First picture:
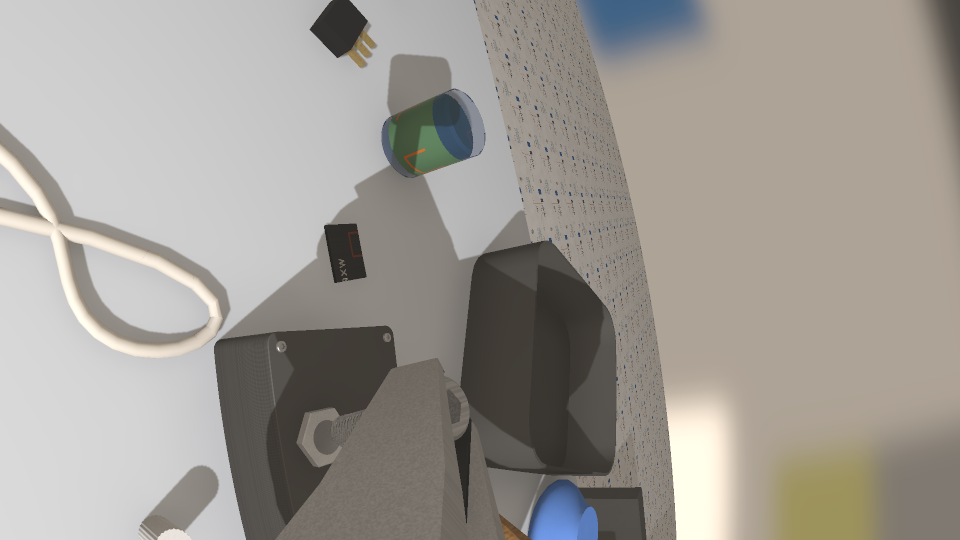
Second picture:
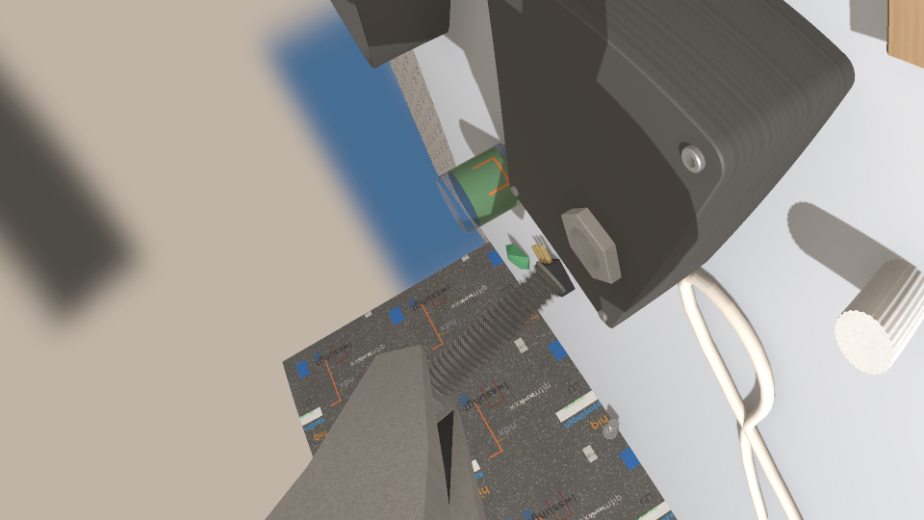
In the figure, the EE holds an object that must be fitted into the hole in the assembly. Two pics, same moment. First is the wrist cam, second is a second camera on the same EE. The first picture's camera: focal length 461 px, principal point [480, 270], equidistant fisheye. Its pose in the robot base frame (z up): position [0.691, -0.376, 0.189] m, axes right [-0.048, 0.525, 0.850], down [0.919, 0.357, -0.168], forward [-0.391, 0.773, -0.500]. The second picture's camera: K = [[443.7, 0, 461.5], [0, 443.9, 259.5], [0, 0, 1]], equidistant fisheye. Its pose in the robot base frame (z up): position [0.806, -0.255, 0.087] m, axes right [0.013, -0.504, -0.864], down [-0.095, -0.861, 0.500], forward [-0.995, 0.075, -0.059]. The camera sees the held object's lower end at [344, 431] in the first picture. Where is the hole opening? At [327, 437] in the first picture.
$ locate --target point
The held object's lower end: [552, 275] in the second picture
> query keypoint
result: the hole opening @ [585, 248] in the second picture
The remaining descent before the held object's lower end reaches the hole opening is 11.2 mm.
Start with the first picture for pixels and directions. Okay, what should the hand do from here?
Swing the object's tail end 9° down in the image and 13° away from the camera, pivoting on its tip. Shift the object 2.8 mm down in the image and 1.6 mm away from the camera. Then guide it straight in.
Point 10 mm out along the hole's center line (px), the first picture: [344, 439]
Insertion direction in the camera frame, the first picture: [-0.85, 0.17, 0.50]
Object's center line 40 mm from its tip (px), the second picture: [447, 372]
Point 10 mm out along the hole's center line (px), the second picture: [554, 267]
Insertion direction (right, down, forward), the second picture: [0.86, -0.50, 0.06]
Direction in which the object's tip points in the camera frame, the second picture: [0.72, -0.69, -0.07]
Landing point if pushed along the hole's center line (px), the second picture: [585, 255]
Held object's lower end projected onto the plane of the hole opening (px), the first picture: [324, 429]
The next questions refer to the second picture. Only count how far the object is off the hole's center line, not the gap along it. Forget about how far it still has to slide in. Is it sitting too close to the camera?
No
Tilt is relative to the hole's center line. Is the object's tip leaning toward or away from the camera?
It's leaning toward the camera.
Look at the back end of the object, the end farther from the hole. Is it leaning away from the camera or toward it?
Away
